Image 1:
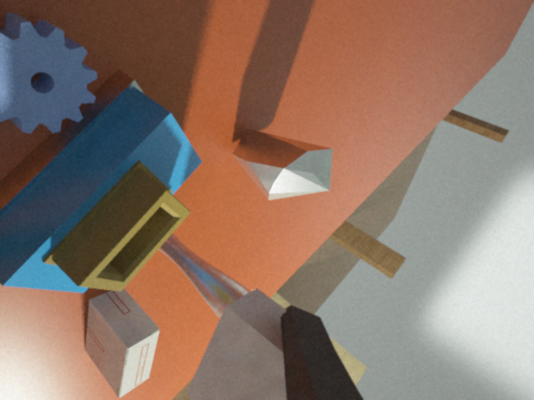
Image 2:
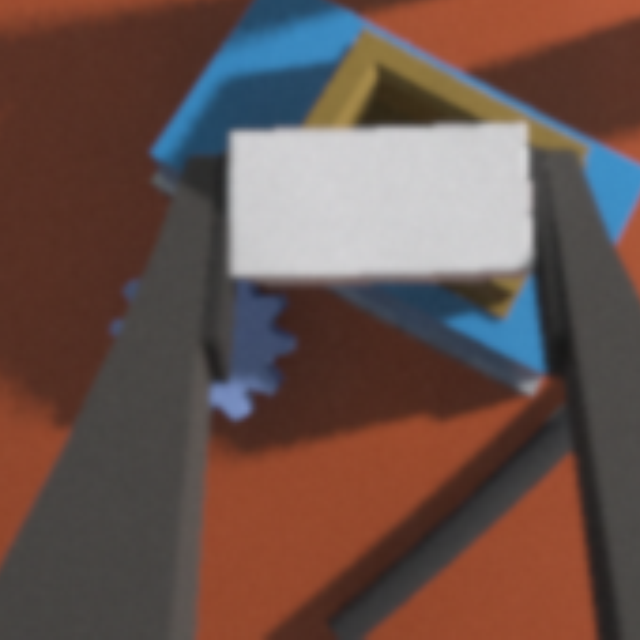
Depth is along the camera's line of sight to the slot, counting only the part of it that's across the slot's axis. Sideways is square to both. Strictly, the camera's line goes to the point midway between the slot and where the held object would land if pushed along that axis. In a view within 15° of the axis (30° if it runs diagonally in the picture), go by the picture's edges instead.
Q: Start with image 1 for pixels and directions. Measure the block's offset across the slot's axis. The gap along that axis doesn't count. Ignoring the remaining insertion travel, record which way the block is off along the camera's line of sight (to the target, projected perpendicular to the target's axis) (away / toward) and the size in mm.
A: Toward, 24.8 mm
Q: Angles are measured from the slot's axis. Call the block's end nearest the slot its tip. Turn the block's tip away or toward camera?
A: toward
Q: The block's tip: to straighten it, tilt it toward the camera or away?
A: Toward, by 9°.
